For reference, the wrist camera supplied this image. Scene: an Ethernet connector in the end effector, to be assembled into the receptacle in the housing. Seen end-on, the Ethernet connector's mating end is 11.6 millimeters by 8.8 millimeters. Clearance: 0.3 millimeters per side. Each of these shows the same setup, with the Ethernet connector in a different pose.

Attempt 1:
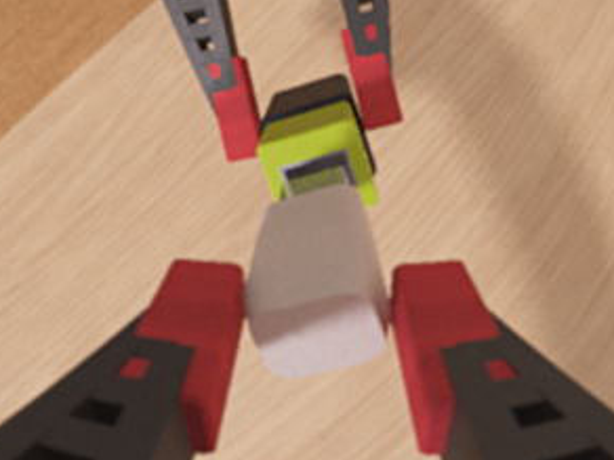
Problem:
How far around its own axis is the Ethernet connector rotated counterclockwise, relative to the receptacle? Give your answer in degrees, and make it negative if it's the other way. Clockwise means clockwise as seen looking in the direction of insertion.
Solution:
0.0
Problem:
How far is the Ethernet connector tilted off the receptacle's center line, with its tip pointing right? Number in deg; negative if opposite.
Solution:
-0.1
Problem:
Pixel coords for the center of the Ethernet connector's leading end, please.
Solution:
(317, 189)
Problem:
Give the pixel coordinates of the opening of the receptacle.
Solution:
(318, 177)
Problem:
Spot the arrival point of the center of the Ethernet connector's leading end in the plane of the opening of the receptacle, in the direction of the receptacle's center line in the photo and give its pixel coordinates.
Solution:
(317, 178)
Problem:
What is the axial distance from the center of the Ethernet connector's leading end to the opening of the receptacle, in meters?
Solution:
0.0057

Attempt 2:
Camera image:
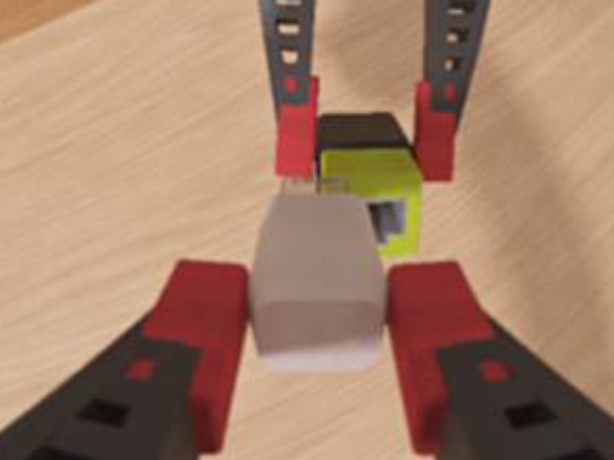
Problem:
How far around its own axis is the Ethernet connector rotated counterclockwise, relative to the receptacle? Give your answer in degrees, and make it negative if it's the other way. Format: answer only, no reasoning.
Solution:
-0.4
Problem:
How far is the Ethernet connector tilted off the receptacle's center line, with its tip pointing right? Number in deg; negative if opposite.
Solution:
-1.2
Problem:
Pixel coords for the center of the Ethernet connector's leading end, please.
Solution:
(314, 191)
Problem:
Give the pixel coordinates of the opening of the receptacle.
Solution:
(372, 218)
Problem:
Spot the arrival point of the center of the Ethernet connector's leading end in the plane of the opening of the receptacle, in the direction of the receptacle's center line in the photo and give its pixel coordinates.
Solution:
(314, 181)
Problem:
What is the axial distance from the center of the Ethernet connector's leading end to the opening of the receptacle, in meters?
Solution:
0.0052

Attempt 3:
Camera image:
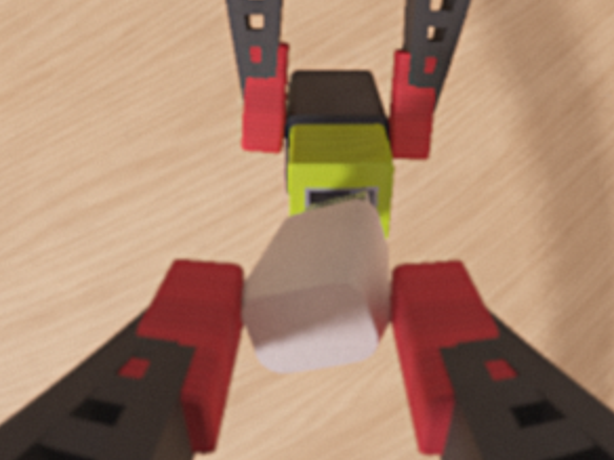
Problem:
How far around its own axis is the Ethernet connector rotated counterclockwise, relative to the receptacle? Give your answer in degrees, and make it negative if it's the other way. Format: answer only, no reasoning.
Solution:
18.0
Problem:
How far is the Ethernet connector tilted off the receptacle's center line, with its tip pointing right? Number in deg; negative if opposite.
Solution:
5.9
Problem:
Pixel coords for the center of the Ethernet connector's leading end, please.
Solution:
(341, 214)
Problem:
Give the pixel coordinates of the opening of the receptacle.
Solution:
(340, 206)
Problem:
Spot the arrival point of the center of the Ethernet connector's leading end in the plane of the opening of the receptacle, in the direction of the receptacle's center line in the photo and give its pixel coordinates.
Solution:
(340, 206)
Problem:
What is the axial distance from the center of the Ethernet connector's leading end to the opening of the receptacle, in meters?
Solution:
0.0026

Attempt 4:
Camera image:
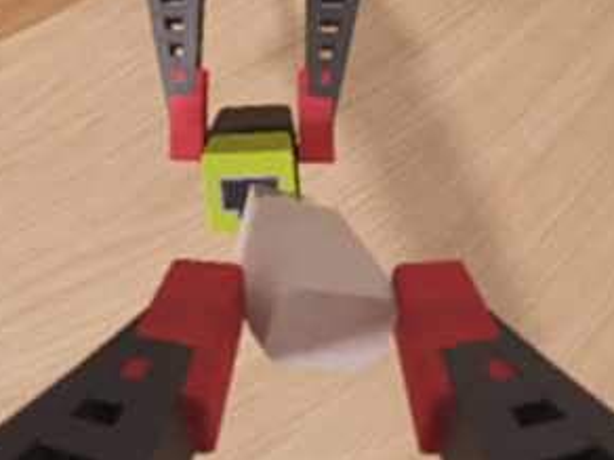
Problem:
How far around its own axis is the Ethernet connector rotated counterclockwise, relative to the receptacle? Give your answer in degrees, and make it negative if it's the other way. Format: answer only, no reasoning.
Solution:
-18.7
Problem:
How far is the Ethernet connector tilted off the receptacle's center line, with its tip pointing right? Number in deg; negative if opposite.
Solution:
-6.7
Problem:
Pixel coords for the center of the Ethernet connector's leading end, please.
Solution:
(277, 205)
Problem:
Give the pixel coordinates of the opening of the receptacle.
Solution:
(249, 194)
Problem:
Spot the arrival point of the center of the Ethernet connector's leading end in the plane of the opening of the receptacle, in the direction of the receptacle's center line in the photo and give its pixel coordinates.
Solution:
(277, 177)
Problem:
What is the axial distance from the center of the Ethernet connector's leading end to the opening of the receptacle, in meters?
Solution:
0.0162

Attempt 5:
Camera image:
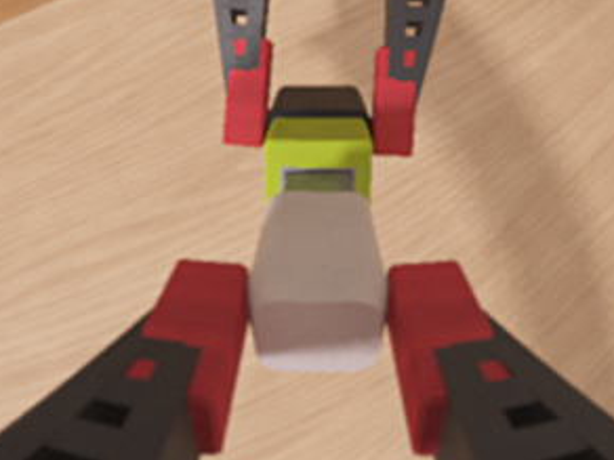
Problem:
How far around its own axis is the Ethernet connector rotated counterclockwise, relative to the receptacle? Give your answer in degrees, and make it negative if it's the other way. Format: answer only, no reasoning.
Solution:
0.0
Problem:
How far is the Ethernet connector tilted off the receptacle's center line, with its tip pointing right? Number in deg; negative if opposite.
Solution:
0.0
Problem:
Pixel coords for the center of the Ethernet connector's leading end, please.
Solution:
(318, 189)
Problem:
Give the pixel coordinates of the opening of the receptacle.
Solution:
(318, 189)
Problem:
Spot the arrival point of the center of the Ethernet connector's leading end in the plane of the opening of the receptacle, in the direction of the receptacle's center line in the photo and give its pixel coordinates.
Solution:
(318, 189)
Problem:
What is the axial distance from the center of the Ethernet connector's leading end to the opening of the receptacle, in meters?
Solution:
0.0001
